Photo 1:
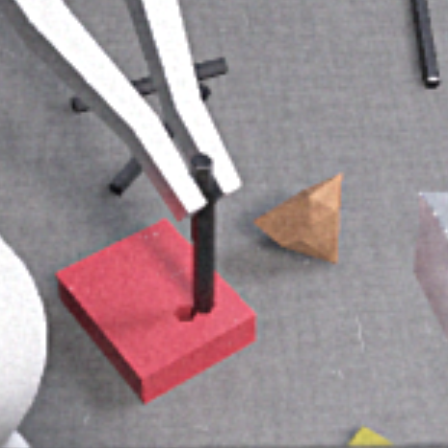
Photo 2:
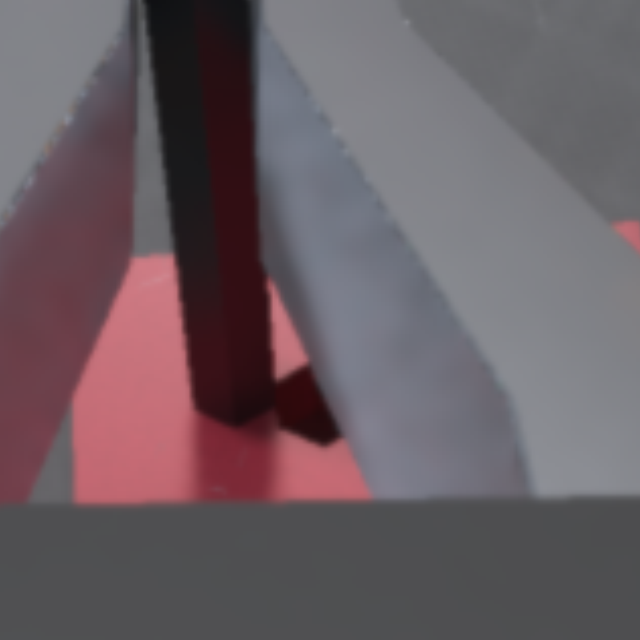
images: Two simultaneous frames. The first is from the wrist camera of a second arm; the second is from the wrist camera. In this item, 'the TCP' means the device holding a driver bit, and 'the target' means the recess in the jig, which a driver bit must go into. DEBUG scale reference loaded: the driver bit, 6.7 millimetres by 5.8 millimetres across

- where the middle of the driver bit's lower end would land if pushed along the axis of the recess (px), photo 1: (204, 307)
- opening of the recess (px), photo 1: (185, 313)
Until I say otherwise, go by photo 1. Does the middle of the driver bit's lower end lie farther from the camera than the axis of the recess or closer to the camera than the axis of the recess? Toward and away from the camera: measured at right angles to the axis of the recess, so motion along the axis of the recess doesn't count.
farther
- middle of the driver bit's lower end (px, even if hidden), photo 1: (204, 307)
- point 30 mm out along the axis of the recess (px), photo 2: (311, 170)
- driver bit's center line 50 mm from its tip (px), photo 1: (202, 190)
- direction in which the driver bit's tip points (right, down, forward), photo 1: [0.00, 0.65, 0.76]
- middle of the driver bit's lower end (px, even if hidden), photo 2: (234, 389)
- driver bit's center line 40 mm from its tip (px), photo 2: (203, 64)
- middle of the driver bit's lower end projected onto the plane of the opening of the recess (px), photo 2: (234, 390)
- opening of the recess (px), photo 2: (321, 401)
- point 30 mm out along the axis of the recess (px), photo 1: (183, 247)
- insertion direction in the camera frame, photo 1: [0.00, 0.65, 0.76]
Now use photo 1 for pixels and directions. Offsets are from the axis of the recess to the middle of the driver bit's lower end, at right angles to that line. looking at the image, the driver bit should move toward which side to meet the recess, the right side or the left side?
the left side
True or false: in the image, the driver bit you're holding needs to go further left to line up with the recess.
True
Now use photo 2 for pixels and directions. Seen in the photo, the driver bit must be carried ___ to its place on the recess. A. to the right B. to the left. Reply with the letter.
A
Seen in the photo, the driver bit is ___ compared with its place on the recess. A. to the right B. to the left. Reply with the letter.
B
